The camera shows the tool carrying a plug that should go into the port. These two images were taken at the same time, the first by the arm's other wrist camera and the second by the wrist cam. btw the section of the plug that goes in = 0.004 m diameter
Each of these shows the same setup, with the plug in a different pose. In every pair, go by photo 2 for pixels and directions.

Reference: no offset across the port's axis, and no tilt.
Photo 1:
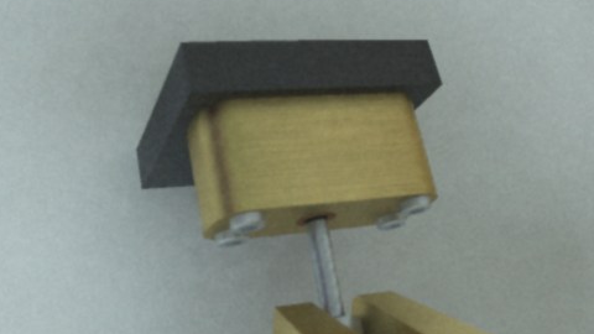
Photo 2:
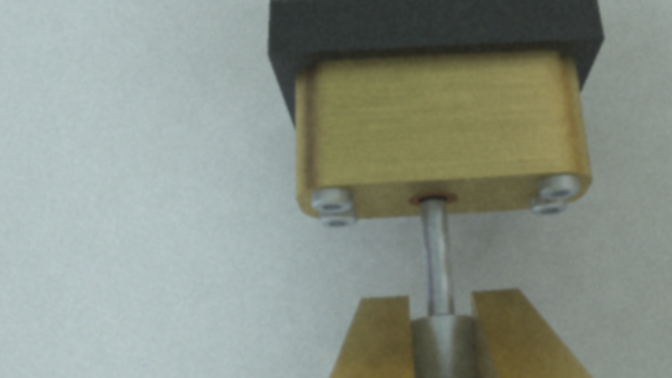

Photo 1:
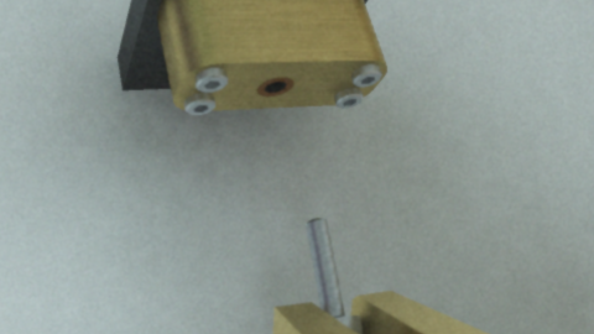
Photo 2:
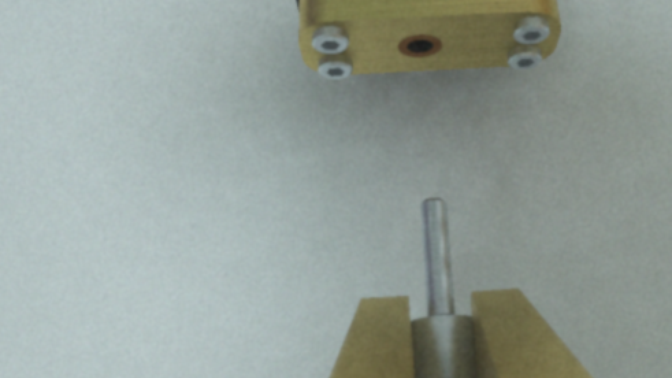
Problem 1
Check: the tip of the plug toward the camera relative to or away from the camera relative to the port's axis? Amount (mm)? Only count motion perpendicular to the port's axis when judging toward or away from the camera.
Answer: 3.0 mm toward
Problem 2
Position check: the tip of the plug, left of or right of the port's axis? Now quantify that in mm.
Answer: 0.4 mm right
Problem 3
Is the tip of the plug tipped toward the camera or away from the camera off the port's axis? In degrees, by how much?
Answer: 2° toward
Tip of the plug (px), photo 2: (433, 200)
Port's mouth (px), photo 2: (420, 46)
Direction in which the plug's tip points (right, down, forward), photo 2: [-0.07, -0.91, 0.40]
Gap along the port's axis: 28.4 mm

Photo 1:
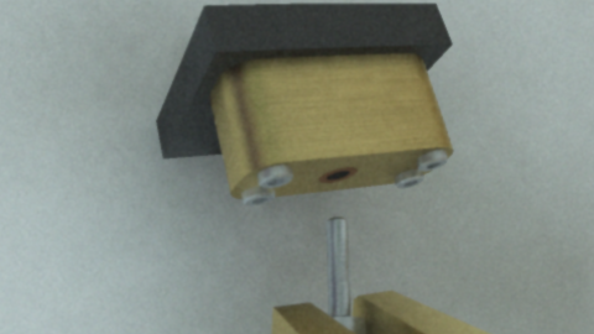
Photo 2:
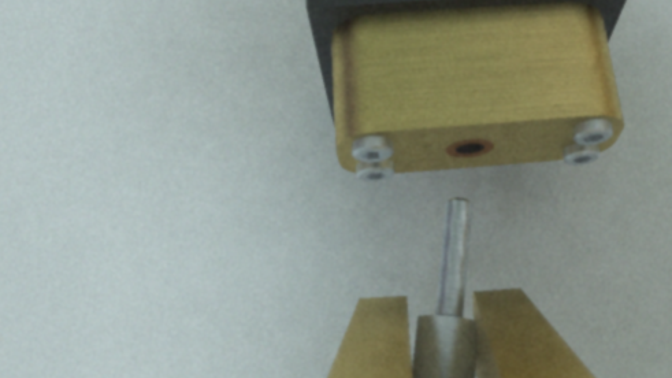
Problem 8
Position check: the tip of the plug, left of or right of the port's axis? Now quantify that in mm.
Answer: 2.4 mm left
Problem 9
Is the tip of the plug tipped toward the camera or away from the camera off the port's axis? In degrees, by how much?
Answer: 1° toward
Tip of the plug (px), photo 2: (459, 200)
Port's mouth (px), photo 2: (469, 148)
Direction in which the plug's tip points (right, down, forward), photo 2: [0.09, -0.92, 0.38]
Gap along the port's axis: 8.1 mm

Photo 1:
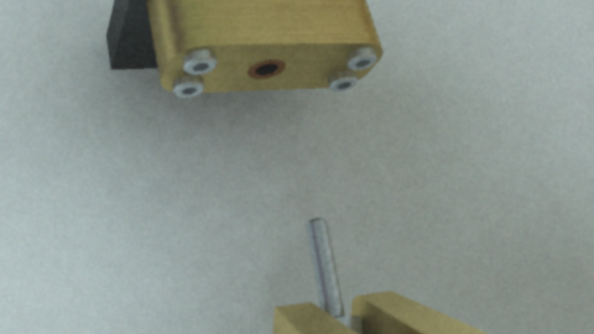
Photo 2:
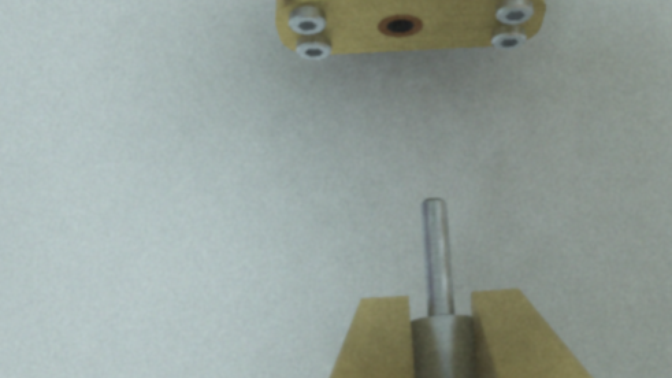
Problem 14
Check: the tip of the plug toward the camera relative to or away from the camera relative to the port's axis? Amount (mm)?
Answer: 0.7 mm away
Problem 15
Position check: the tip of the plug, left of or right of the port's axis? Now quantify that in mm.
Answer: 3.4 mm right
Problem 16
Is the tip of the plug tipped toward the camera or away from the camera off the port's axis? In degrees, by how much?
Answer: 0°
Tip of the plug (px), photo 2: (433, 200)
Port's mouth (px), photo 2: (400, 26)
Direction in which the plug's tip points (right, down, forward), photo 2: [-0.07, -0.91, 0.40]
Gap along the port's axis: 29.6 mm
